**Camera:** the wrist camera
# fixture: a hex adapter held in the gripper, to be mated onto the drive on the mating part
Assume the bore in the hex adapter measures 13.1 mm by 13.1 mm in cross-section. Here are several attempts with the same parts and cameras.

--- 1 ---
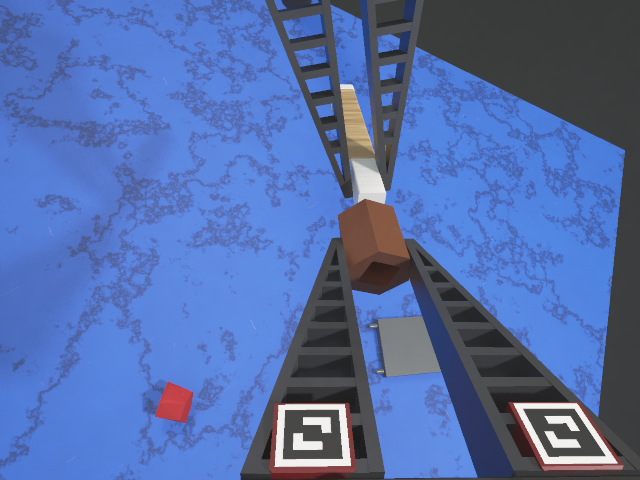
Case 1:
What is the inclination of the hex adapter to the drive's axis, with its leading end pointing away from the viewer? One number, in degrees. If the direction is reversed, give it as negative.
-2.8
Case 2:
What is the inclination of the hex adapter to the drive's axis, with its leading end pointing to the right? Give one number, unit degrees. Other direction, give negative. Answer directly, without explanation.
-0.1
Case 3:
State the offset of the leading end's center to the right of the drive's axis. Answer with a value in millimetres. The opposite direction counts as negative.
-4
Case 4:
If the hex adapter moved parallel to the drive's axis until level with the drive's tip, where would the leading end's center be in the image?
[361, 204]
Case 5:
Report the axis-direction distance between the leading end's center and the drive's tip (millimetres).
12 mm

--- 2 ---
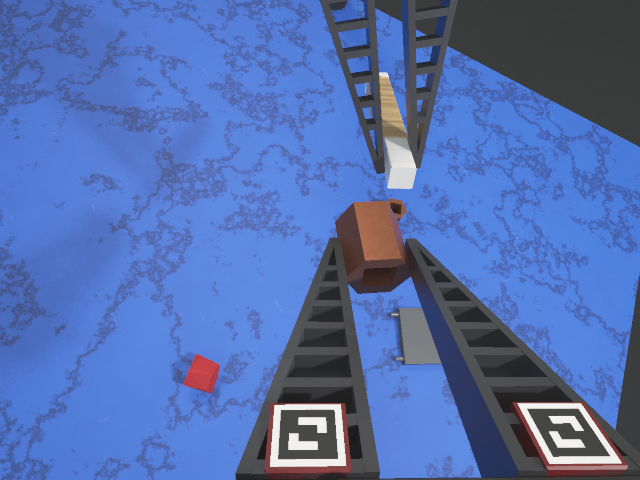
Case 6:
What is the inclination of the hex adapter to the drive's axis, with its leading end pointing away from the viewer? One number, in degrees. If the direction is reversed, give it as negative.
-9.4
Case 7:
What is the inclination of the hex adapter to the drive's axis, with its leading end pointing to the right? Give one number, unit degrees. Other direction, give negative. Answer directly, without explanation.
-2.1
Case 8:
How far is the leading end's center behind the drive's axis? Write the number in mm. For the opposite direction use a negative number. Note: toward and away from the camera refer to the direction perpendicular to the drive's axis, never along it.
-6
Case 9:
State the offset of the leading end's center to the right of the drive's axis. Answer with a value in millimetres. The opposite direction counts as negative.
-20
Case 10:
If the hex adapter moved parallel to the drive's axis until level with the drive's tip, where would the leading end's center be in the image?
[359, 177]
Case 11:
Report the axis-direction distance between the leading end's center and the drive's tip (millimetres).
32 mm

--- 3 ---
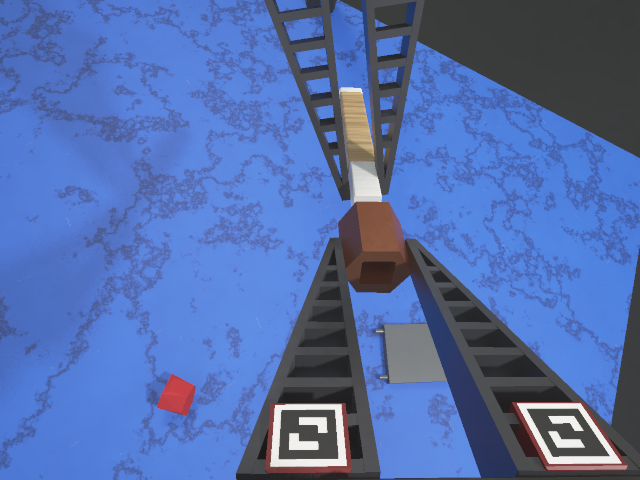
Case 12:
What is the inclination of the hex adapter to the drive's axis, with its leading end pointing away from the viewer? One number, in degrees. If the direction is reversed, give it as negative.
0.0
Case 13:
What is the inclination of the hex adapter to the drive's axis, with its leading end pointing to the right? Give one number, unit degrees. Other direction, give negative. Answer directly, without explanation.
0.0
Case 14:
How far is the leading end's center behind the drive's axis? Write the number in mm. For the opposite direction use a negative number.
0
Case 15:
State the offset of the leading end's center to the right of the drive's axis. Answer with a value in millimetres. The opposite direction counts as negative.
0
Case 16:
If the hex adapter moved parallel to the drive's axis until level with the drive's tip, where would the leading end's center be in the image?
[366, 206]
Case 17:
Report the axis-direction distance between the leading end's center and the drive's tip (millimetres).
11 mm

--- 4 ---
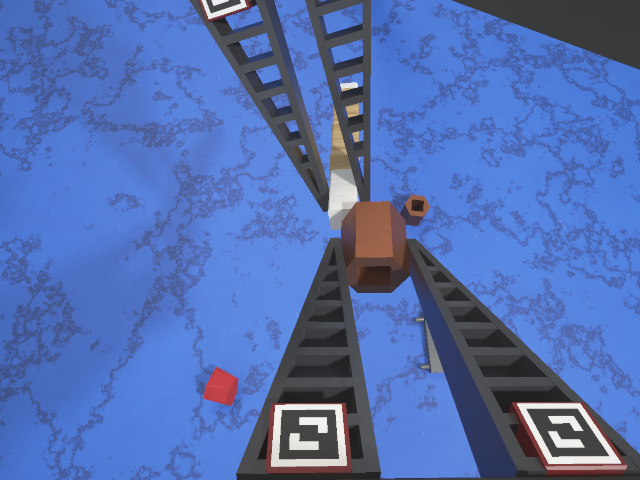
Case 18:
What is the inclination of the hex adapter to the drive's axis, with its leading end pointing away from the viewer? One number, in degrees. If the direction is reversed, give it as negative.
-2.4
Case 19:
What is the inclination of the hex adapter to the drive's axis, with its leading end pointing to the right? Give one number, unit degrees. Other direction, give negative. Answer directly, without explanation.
+0.6
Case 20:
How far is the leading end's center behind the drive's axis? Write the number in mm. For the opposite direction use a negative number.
0
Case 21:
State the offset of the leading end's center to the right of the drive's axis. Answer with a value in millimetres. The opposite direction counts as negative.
+13
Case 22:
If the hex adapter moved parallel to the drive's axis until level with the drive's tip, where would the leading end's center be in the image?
[373, 218]
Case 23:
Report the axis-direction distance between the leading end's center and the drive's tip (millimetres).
1 mm
